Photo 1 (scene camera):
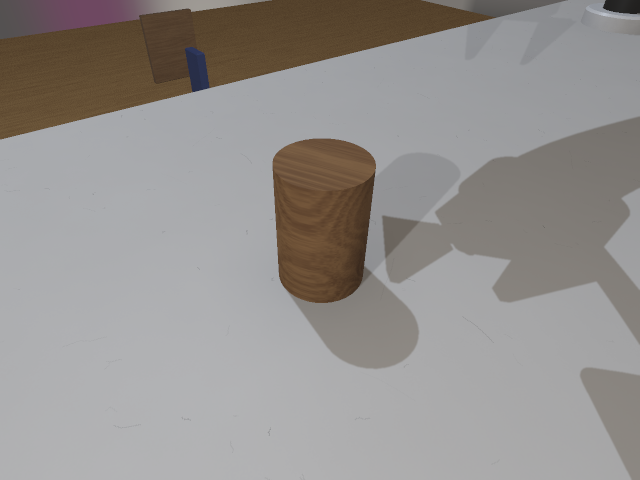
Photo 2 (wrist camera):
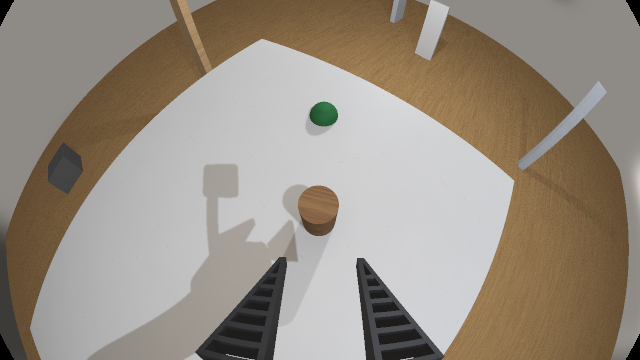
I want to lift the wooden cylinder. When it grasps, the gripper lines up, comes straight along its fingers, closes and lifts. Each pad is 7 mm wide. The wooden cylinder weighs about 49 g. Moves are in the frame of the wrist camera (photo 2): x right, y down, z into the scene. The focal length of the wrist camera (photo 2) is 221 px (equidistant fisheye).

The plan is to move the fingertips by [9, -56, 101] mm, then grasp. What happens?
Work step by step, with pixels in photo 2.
Open fingertips: [308, 173] and [349, 173]
Their height above the table: 69 mm
Way in: clear.
Between the pads: nothing. They close 9 mm to the side of it.
Answer: The fingers miss it, and close on air.
